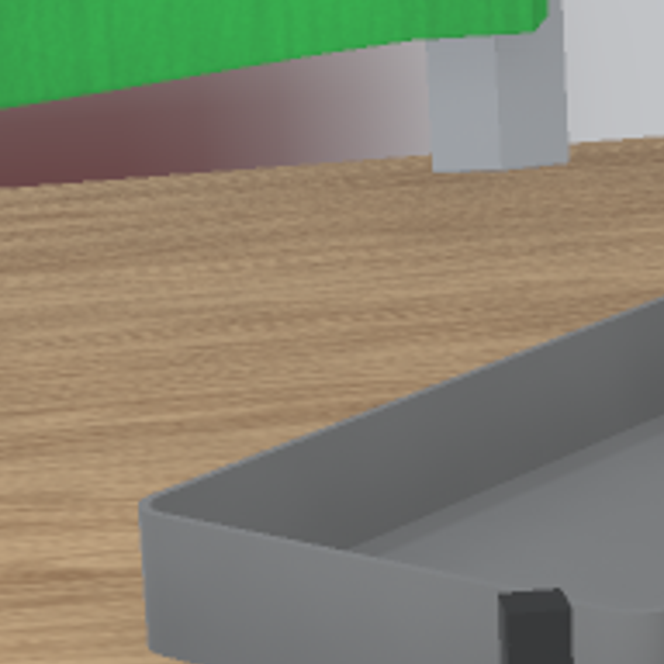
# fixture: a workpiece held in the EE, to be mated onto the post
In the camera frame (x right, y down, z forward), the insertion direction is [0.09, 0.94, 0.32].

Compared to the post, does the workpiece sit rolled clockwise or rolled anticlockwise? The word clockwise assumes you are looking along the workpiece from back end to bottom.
Clockwise
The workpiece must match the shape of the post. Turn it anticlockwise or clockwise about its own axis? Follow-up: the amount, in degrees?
Anticlockwise, 8°
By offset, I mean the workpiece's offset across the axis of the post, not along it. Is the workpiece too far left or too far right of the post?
left
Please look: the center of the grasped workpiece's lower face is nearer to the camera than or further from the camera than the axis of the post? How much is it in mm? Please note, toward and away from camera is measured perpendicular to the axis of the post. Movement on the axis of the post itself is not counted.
Nearer, 1.0 mm
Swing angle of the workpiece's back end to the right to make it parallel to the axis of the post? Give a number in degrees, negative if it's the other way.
1
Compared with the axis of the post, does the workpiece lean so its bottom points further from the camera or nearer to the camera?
Nearer
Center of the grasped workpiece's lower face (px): (500,165)
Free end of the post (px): (534,601)
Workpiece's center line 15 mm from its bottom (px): (495,56)
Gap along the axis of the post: 64.9 mm
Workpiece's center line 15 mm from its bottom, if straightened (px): (496,58)
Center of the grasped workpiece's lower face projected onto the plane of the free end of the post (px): (514,604)
